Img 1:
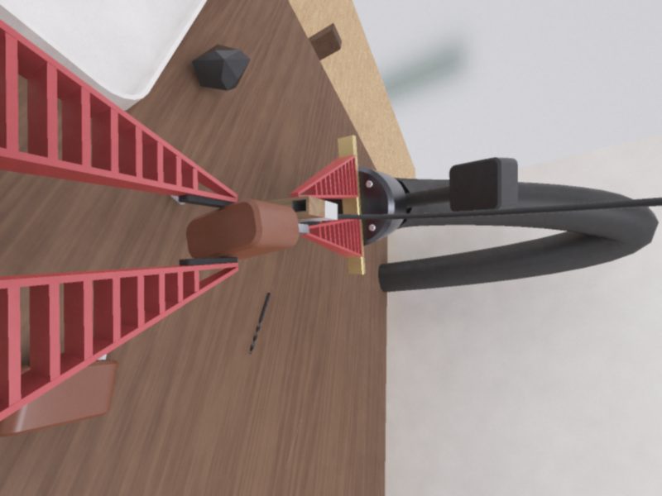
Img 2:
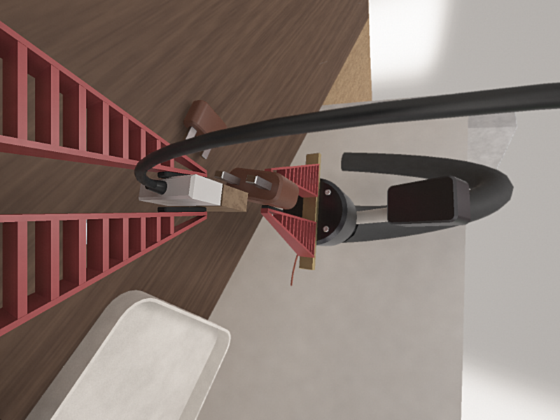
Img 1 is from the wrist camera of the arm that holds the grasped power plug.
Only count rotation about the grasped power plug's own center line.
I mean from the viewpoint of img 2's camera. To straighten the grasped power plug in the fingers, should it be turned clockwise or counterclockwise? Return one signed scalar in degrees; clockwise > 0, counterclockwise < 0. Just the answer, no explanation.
-10

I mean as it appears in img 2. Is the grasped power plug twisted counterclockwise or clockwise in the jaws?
clockwise

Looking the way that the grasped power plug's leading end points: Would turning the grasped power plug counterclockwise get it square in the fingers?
no
